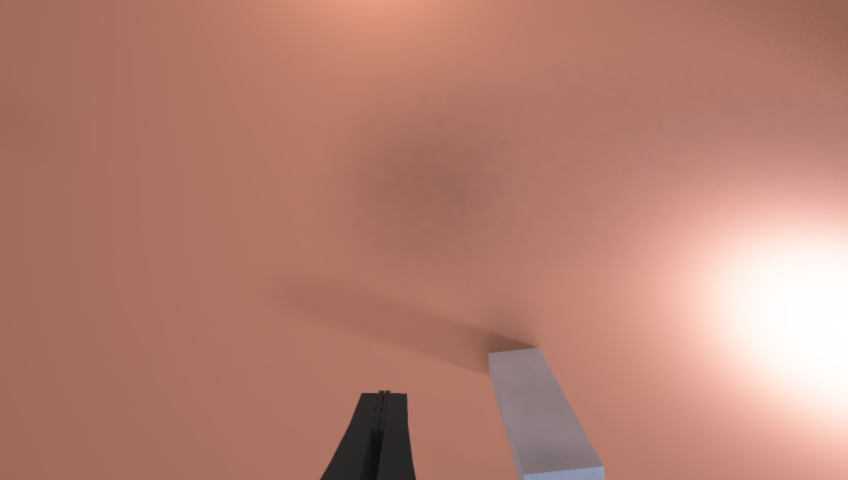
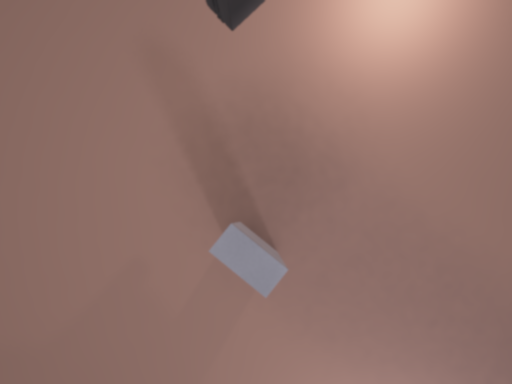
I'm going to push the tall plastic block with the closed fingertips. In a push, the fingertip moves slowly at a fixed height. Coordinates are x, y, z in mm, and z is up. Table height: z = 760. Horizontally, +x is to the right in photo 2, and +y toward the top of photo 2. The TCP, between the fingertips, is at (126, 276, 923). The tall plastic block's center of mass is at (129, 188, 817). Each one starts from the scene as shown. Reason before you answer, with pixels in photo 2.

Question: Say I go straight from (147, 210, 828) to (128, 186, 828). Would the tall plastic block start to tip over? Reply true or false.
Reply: Center of mass: (250, 251)
Path: (285, 209) to (247, 256)
The push is 68 mm up, and the edge of the base is 8 mm past the center of mass.
Tipping takes table friction over about 0.1, and most tables have more.
Answer: true

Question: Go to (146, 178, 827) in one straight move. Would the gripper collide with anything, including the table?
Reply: Path of the gripper's tip: (236, 4) to (283, 271)
Height above the table: 163 mm to 67 mm
After 109 mm, a finger hits the tall plastic block at (276, 260).
Answer: Yes

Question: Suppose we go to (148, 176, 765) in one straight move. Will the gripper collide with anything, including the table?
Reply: Path of the gripper's tip: (236, 4) to (281, 264)
Height above the table: 163 mm to 5 mm
After 133 mm, a finger hits the tall plastic block at (275, 260).
Answer: Yes

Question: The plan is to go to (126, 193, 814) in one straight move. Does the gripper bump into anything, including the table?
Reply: Path of the gripper's tip: (236, 4) to (244, 242)
Height above the table: 163 mm to 54 mm
After 103 mm, a finger hits the tall plastic block at (237, 229).
Answer: Yes.
